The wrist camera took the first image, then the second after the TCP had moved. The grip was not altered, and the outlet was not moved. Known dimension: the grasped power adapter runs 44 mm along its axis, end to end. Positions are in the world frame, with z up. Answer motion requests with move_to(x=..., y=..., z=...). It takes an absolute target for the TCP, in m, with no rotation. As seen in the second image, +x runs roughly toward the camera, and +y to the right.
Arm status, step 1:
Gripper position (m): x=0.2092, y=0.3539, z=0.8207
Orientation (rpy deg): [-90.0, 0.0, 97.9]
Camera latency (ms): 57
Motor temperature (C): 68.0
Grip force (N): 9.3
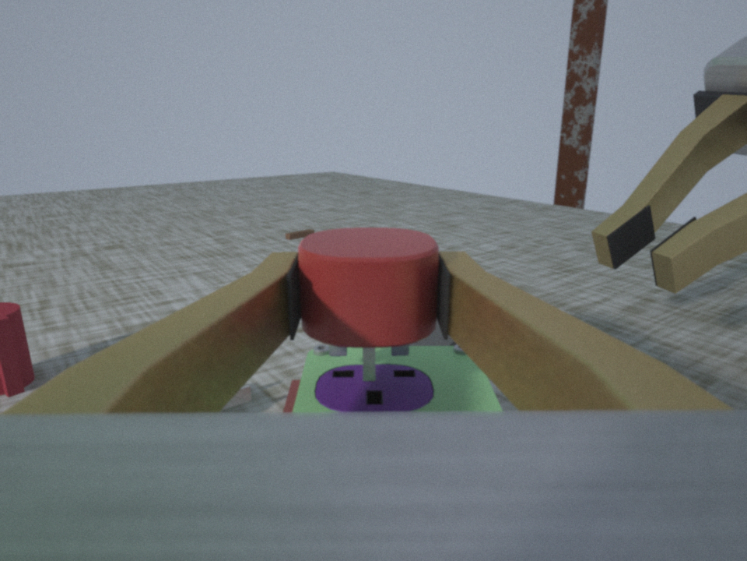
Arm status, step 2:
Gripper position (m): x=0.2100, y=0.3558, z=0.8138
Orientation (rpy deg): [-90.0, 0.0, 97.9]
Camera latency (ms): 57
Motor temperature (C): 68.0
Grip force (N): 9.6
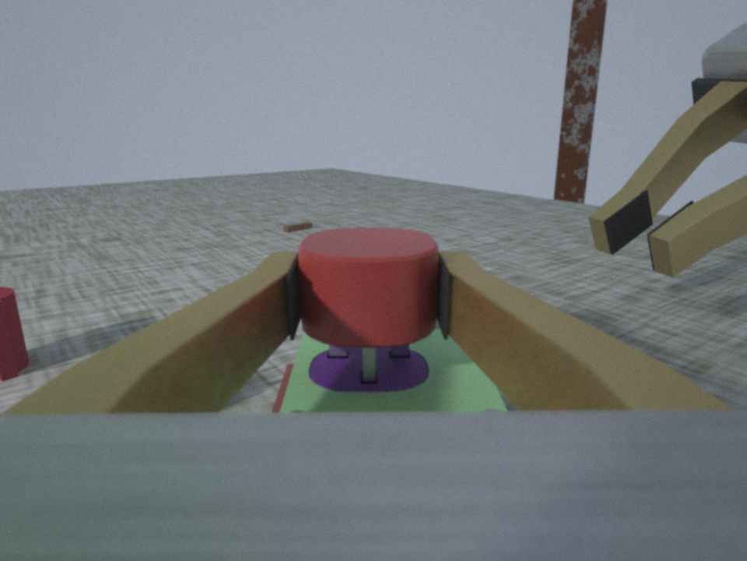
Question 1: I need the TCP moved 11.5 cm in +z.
move_to(x=0.2100, y=0.3558, z=0.9288)
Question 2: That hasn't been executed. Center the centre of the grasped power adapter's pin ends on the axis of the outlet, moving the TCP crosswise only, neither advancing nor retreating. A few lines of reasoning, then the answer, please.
Now at x=0.2100, y=0.3558, z=0.8138
Move by x=0.0002, y=-0.0001, z=0.0000
x: 0.2100 + 0.0002 = 0.2102
y: 0.3558 - 0.0001 = 0.3557
z: 0.8138 + 0.0000 = 0.8138
=> move_to(x=0.2102, y=0.3557, z=0.8138)
